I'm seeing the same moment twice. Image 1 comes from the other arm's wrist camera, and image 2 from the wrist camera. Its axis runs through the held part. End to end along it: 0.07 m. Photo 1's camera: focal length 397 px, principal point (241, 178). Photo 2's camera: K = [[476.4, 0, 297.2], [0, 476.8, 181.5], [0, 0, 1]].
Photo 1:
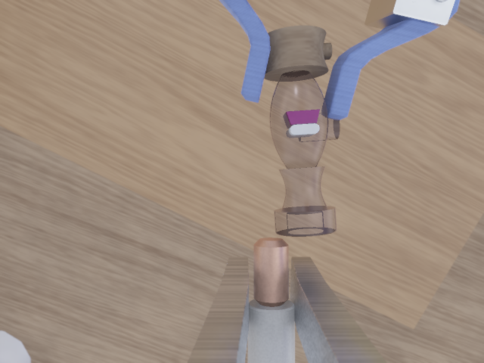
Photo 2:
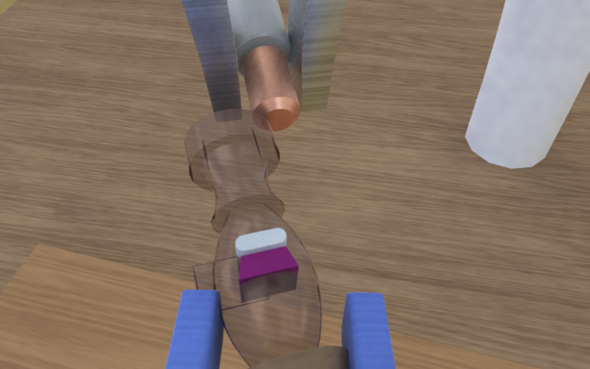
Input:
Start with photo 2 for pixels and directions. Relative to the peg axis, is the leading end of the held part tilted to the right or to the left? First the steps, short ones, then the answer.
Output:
Leading end at (228, 139)
50 mm back along its center line: (278, 335)
If it were straight, that would be at (261, 341)
The difference has a component of 18.4 px to the right
At about 5.27 px/mm, that's 18.4 / 5.27 = 3.5 mm
Its rear end leans asin(3.5 / 50) = 4° that way, so its leading end points to the left
Answer: Left
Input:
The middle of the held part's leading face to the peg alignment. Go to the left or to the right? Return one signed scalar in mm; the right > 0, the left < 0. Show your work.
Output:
Leading end at (228, 139), peg at (277, 120)
Gap along the axis ≈ 2.4 mm
Pushed straight on, it lands at (227, 132)
Its miss has a component of 51.6 px to the left
Scale that way ≈ 4.0 px/mm
Offset = 51.6 / 4.0 = 12.9 mm
Answer: 12.9
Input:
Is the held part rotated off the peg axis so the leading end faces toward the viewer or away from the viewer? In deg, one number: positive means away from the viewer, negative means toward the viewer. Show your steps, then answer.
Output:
Leading end at (228, 139)
50 mm back along its center line: (278, 335)
If it were straight, that would be at (261, 341)
The difference has a component of 1.7 px toward the viewer
At about 1.47 px/mm, that's 1.7 / 1.47 = 1.2 mm
Its rear end leans asin(1.2 / 50) = 1° that way, so its leading end points away from the viewer
Answer: 1
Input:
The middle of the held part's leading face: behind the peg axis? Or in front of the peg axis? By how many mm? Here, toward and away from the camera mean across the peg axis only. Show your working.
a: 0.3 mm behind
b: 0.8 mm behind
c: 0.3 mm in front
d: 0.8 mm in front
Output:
Photo 2: leading end at (228, 139), peg at (277, 120)
Photo 1: leading end at (305, 231), peg at (271, 239)
Let g be the gap along the axis, d the offset away from photo 2's camera, and s the offset to the right in photo 2
s ≈ -12.9 mm
In photo 2 it looks 1.8 mm out along the axis: 0.76 g + 0.64 d + 0.05 s = 1.8
In photo 1 it looks 2.9 mm out along the axis: 0.99 g + 0.13 d - 0.02 s = 2.9
Solving: g = 2.6 mm, d = 0.8 mm
Answer: b
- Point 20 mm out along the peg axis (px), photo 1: (270, 182)
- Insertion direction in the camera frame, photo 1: [0.00, 1.00, -0.02]
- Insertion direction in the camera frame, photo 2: [-0.20, -0.82, 0.54]
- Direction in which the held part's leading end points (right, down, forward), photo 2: [-0.27, -0.79, 0.55]
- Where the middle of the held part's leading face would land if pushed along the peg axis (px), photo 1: (305, 238)
